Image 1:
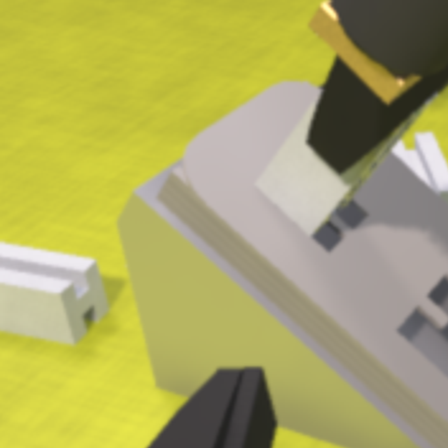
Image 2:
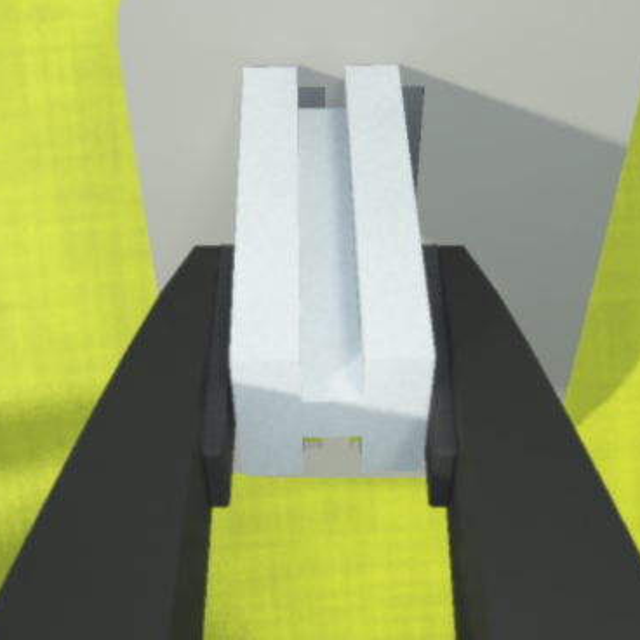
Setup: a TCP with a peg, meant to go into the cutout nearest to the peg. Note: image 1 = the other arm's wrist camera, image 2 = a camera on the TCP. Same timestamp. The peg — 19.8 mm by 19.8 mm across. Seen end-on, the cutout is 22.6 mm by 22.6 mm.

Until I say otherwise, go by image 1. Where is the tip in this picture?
(301, 194)
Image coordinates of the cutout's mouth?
(319, 205)
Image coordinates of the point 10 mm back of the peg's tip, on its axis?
(319, 172)
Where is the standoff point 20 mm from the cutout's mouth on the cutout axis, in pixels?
(352, 161)
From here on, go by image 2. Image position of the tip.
(321, 126)
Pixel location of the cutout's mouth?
(337, 153)
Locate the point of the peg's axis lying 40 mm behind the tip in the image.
(330, 359)
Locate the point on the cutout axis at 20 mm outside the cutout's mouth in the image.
(339, 255)
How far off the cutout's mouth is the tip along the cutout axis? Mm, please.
0.5 mm
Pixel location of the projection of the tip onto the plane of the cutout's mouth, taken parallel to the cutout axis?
(321, 124)
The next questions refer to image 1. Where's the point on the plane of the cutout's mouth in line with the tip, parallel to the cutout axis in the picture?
(301, 196)
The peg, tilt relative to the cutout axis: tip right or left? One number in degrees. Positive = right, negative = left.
-0.9
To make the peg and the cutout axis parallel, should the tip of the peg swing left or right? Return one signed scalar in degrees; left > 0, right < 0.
-0.9
